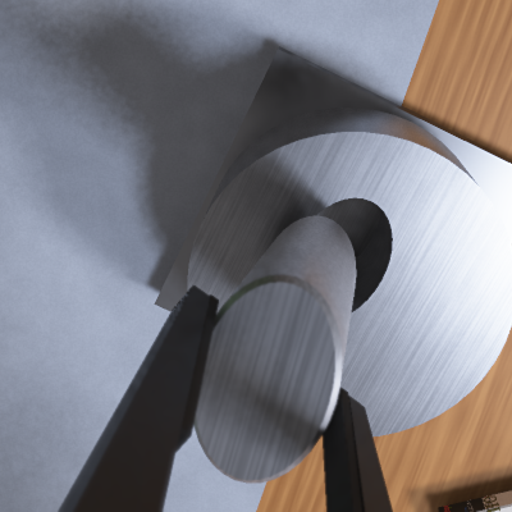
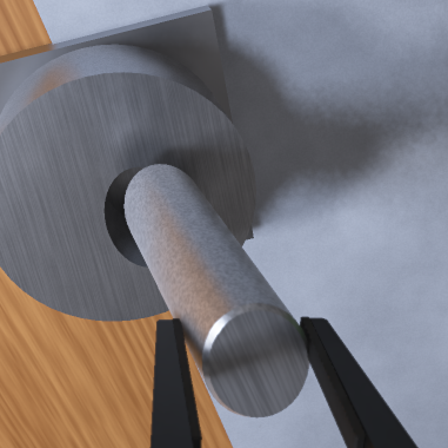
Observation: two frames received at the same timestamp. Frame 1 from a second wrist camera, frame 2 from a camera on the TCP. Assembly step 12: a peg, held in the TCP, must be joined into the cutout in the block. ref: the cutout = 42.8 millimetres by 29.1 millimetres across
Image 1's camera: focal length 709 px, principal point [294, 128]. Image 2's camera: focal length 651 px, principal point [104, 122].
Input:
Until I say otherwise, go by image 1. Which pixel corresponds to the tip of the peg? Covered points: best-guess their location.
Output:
[306, 284]

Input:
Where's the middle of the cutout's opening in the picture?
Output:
[339, 261]

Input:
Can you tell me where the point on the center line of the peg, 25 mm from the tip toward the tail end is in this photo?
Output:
[295, 308]

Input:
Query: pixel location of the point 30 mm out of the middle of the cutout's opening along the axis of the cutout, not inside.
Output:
[343, 305]

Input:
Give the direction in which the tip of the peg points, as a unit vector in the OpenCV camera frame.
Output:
[0.12, -0.03, 0.99]

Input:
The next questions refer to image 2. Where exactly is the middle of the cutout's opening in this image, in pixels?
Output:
[144, 218]

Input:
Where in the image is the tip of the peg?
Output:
[165, 211]

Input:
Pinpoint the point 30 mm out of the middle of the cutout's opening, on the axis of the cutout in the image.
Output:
[155, 263]

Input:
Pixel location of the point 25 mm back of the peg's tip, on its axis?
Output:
[190, 252]

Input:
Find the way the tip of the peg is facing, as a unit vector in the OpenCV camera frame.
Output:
[-0.24, -0.41, 0.88]

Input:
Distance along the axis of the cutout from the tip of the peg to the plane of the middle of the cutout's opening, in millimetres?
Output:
10.6 mm

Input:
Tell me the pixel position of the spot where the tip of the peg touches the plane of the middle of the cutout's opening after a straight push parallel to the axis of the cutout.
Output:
[161, 197]

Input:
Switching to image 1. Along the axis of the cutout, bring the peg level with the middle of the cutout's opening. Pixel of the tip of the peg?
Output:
[306, 269]

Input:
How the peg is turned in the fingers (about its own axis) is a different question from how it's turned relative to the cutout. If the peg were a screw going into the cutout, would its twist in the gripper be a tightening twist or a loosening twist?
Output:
It would be a loosening twist of 23 degrees.

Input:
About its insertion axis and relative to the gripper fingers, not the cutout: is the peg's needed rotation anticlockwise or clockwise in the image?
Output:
clockwise

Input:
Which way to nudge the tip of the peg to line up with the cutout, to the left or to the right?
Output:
right

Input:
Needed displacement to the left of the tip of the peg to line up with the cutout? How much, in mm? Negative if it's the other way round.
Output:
-10.1

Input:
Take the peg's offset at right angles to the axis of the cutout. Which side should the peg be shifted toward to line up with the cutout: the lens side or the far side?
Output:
the lens side

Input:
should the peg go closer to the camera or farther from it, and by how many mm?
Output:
closer to the camera, 2.5 mm

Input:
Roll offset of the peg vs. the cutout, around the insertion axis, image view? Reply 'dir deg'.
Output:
ccw 11

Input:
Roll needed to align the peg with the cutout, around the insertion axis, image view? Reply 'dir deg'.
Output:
cw 11

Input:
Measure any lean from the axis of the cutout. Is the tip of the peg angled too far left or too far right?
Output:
Too far right

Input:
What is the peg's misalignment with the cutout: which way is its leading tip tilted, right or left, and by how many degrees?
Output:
Right, 5 degrees

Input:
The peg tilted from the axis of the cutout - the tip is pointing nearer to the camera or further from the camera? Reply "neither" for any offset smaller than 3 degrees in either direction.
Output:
further

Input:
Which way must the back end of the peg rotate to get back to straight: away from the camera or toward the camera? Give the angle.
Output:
Away from the camera, 10°
